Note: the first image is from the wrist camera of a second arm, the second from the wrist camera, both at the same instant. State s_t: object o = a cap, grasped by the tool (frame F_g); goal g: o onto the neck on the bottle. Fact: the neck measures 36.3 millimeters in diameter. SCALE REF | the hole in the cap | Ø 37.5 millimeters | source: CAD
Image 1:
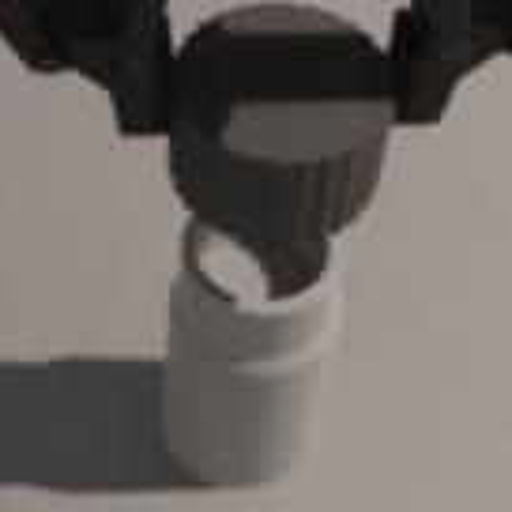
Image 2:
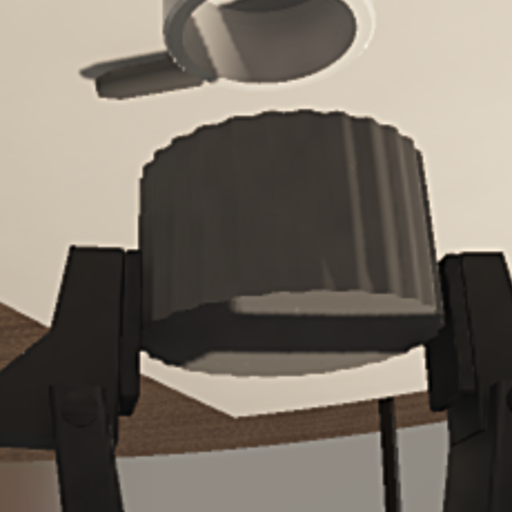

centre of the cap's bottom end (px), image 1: (273, 163)
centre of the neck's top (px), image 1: (263, 246)
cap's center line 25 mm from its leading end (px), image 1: (284, 77)
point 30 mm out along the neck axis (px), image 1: (274, 156)
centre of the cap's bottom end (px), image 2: (282, 181)
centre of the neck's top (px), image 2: (270, 36)
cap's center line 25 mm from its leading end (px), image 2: (290, 339)
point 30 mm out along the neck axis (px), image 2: (282, 197)
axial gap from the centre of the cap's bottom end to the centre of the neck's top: 27.5 mm
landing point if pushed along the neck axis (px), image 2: (270, 34)
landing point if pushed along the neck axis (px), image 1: (262, 244)
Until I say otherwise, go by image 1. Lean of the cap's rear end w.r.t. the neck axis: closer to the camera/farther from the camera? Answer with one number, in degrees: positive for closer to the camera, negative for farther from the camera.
0
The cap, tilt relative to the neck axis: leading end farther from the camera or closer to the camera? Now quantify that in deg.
0 deg
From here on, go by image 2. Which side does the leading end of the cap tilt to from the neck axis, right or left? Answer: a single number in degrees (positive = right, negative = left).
0
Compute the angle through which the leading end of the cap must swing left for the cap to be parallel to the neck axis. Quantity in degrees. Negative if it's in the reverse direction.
0
